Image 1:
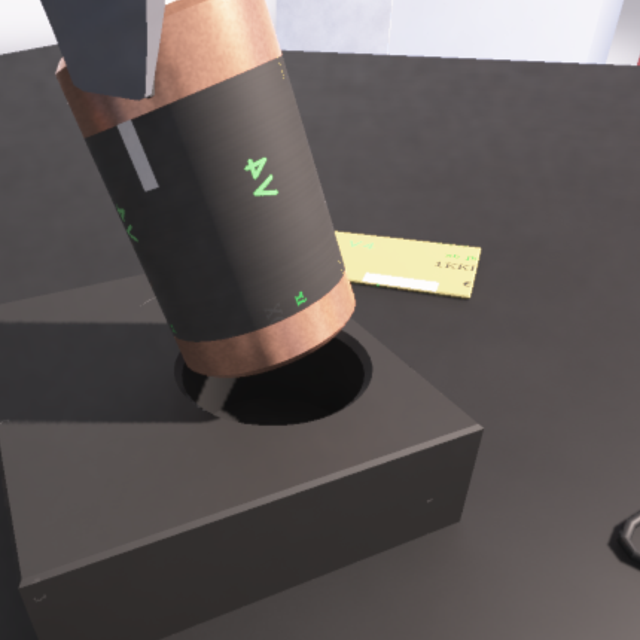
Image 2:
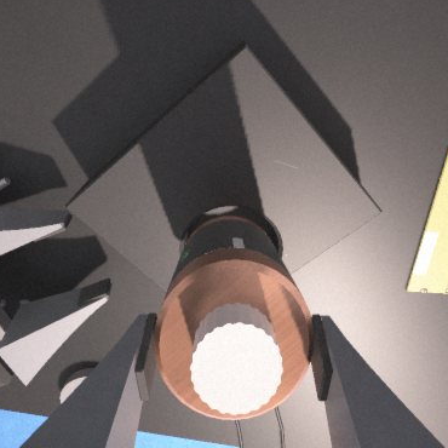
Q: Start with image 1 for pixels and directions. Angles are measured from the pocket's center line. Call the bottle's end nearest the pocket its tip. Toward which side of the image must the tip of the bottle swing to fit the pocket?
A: Left
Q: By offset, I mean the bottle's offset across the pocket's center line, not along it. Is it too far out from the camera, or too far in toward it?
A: Too far in toward the camera, 1.1 mm.
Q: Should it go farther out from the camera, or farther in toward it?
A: Farther out from the camera, 1.1 mm.
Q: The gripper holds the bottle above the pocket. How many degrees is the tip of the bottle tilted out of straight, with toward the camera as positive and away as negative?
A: +7°
